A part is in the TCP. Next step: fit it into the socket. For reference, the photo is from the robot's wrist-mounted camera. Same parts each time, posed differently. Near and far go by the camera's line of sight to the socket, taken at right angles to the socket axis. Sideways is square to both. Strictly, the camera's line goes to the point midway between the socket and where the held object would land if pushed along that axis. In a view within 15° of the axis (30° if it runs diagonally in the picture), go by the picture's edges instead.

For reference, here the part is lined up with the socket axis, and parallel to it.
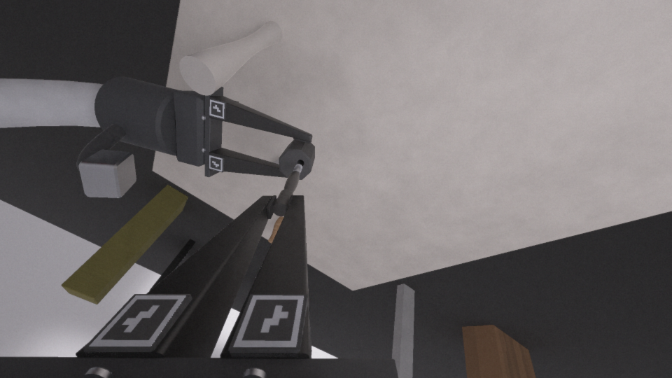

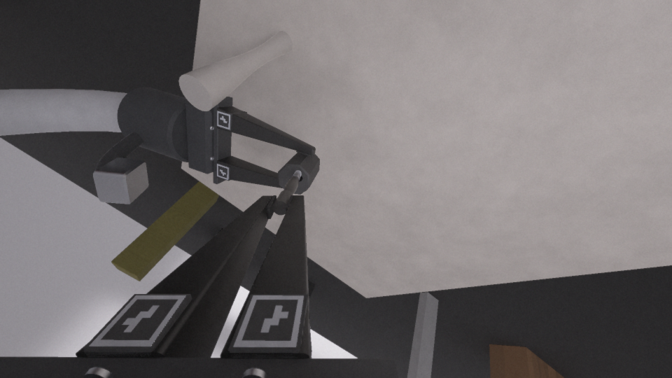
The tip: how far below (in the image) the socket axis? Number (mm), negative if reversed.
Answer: -5.2
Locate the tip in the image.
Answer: (298, 173)

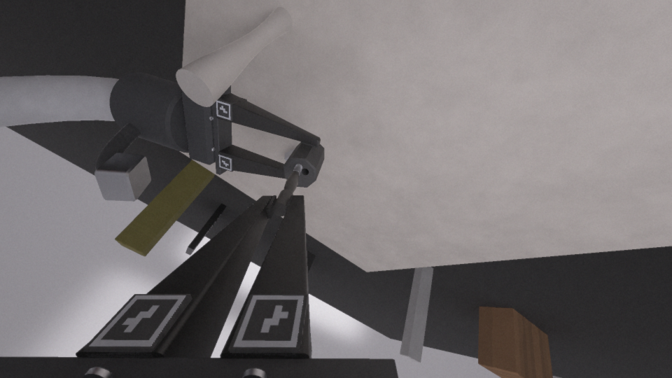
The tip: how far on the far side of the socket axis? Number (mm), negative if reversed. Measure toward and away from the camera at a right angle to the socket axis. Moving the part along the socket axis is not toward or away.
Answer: -1.6
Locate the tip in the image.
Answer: (298, 167)
